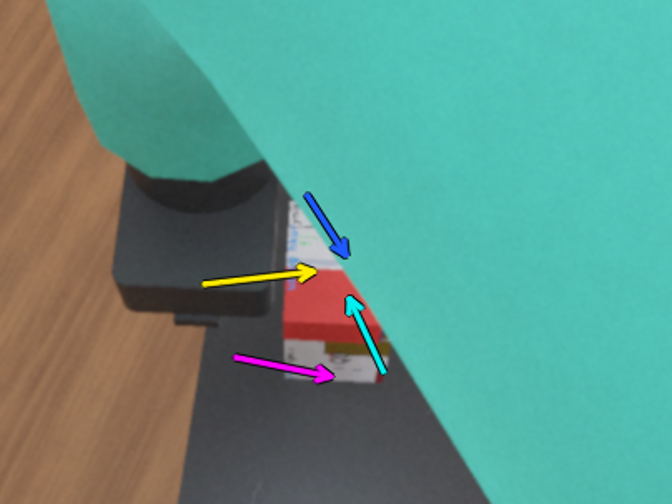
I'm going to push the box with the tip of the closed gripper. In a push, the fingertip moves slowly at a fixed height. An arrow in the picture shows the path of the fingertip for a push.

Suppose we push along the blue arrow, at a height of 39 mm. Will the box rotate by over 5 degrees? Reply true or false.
true
